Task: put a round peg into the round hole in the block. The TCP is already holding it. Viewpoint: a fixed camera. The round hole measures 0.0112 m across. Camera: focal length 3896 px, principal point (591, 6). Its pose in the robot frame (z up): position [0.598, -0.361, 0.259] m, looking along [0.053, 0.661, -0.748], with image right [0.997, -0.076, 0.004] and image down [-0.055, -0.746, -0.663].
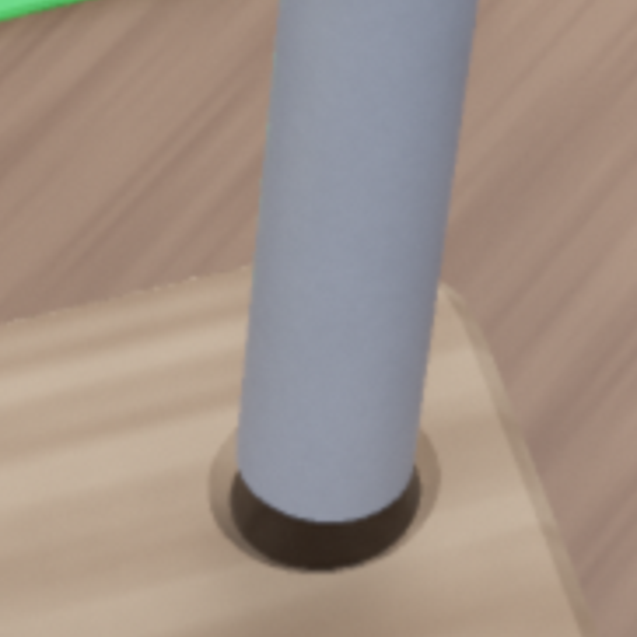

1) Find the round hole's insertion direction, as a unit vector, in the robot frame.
[0.02, -0.08, -1.00]

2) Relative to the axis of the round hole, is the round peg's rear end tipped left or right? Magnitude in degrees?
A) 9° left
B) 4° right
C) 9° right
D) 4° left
C

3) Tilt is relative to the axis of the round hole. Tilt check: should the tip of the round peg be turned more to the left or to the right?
right

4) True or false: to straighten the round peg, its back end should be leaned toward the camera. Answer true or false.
true

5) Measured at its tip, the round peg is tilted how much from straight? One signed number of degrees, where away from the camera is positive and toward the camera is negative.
-3°

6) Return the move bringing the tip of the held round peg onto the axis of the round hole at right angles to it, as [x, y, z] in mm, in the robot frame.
[-0.2, -0.3, 0.0]

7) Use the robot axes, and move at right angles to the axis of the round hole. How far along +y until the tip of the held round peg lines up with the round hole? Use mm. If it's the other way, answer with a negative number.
-0.3
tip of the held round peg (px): (324, 454)
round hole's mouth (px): (324, 481)
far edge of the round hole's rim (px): (316, 407)
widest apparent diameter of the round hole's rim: 193 px
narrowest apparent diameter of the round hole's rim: 149 px
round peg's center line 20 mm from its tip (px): (354, 204)
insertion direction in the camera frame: [0.02, 0.72, 0.70]
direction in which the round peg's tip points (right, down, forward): [-0.13, 0.76, 0.64]
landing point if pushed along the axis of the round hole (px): (327, 476)
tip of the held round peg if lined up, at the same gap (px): (321, 458)
